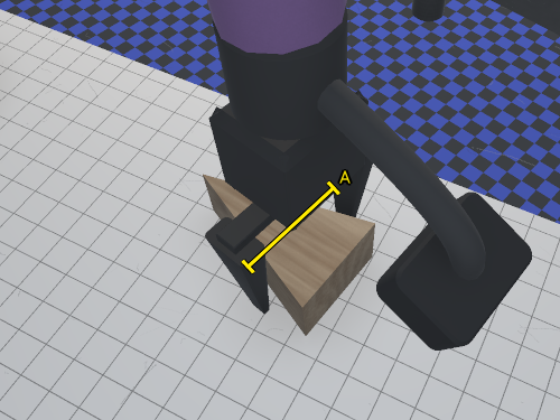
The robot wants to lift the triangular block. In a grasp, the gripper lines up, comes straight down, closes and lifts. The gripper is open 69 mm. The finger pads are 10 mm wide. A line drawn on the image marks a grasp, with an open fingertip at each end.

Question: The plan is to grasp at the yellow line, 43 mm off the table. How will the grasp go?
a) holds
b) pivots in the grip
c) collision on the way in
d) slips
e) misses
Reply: e
